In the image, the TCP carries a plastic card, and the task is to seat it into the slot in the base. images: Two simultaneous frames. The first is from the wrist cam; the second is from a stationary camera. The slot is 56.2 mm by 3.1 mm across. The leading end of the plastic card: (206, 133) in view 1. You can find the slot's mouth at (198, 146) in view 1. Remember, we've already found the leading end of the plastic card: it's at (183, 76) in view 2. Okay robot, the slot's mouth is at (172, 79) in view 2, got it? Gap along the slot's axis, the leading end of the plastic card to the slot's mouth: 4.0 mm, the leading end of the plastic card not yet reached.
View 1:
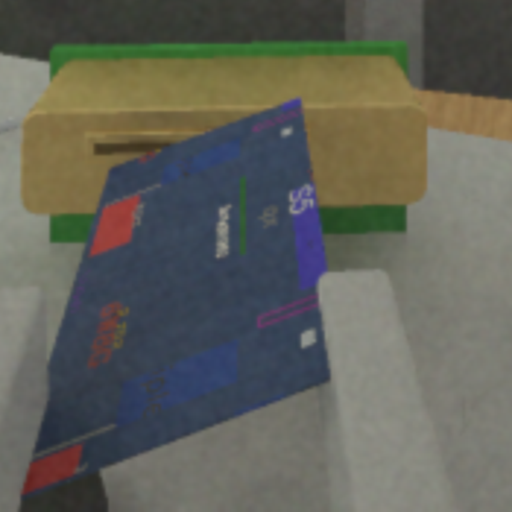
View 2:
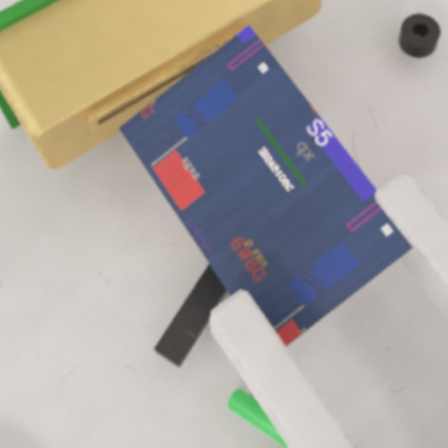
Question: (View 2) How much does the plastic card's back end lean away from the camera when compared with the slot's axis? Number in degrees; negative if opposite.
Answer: 5.5
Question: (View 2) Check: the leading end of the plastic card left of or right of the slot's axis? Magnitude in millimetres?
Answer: Right, 3.5 mm
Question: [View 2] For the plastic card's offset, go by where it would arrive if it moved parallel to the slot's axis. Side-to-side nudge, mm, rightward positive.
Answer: -3.5 mm
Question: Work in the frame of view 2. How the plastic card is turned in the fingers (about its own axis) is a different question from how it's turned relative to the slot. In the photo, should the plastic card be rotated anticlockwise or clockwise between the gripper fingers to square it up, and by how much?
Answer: It should be rotated 20.1° clockwise between the fingers.
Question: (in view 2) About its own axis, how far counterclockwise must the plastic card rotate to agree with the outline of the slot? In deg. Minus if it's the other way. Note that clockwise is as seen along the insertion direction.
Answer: -20.0
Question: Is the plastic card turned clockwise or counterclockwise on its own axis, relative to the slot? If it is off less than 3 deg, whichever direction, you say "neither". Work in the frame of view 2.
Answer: Counterclockwise
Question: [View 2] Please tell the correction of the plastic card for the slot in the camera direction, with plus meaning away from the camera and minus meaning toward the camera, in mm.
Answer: +4.7 mm
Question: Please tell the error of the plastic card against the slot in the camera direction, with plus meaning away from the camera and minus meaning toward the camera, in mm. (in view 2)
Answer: -4.7 mm
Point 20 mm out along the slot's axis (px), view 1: (192, 184)
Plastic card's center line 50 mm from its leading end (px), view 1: (192, 267)
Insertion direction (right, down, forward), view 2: [-0.57, -0.70, 0.44]
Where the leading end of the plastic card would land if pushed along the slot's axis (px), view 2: (177, 67)
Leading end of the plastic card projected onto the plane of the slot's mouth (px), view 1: (207, 126)
